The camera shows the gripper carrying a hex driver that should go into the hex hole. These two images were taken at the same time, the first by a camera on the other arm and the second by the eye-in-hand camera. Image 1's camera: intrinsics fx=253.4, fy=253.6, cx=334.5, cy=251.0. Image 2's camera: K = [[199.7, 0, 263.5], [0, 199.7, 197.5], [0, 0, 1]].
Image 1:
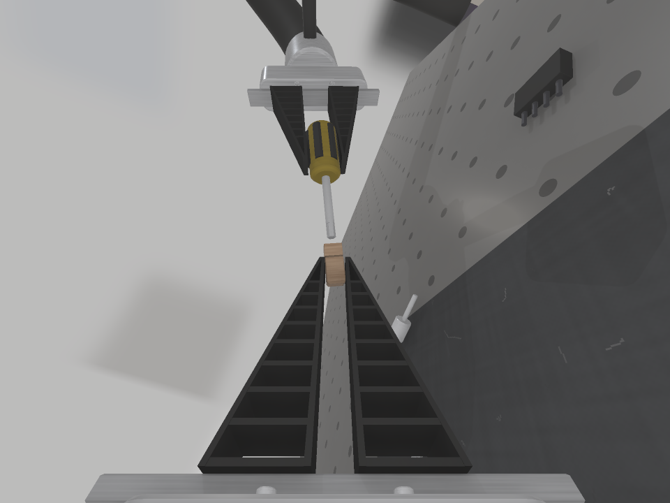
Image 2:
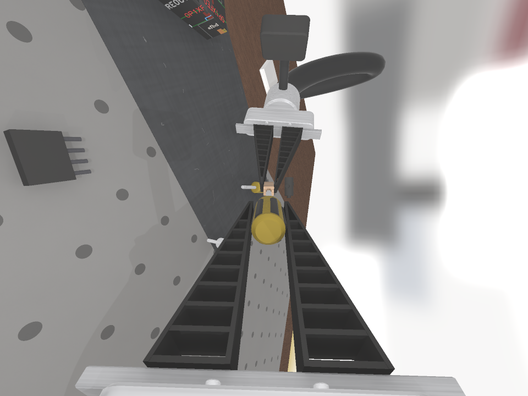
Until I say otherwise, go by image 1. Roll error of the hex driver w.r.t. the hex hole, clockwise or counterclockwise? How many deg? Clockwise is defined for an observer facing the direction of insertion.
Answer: Hard to tell from this view: somewhere between 7° clockwise and 38° counterclockwise. I'd look again from closer, or from another side.
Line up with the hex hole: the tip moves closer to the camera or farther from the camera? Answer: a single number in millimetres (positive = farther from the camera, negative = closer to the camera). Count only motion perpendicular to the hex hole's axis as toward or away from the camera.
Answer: 0.0
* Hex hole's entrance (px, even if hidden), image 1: [332, 246]
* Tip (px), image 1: [331, 237]
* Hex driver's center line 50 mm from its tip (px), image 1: [325, 175]
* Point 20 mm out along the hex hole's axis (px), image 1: [329, 219]
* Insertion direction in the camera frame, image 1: [0.09, 0.93, -0.34]
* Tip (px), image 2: [268, 192]
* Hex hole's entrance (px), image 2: [268, 191]
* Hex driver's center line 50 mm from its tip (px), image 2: [268, 208]
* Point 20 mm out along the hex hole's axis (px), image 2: [268, 196]
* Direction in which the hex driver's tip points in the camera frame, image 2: [0.03, -0.29, 0.96]
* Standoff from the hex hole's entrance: 6.1 mm
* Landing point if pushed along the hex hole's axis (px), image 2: [268, 191]
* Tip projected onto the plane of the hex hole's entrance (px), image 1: [332, 246]
